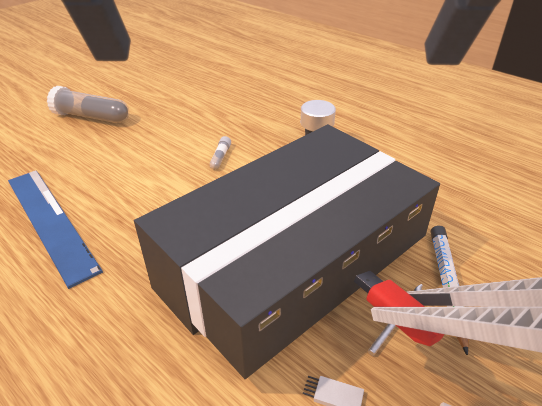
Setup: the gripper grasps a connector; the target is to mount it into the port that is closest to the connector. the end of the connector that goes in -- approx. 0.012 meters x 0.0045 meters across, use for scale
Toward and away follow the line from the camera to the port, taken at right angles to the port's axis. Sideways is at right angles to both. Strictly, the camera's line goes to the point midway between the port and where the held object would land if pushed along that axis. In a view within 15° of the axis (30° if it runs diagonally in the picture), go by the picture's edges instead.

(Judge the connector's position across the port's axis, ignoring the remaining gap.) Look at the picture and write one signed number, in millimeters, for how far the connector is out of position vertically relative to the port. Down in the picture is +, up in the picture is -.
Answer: +4 mm
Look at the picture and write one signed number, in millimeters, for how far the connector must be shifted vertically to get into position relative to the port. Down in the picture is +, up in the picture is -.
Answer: -4 mm
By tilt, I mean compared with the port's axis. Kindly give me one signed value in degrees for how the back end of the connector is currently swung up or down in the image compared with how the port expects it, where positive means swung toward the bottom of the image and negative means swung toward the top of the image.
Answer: +3°
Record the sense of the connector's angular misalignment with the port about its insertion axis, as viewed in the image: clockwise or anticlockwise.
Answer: clockwise
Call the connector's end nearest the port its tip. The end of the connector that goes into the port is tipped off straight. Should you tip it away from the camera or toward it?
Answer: toward
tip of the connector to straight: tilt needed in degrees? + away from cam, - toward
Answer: -3°
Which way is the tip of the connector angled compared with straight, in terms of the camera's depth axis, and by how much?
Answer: Away from the camera, 3°
